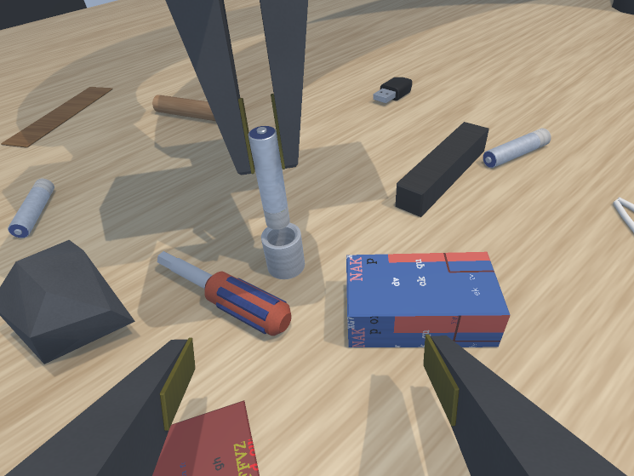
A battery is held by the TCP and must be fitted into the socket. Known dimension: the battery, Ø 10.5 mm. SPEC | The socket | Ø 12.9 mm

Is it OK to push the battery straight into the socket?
Yes. It's lined up and straight, so slide it straight in.
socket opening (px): (280, 234)
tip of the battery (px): (278, 222)
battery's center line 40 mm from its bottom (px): (263, 141)
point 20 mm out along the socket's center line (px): (274, 198)
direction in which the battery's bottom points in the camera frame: [0.08, 0.74, 0.67]

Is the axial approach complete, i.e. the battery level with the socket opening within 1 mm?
no
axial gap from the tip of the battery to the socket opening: 0.68 cm
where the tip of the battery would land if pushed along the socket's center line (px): (280, 233)
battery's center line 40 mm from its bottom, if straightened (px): (263, 141)
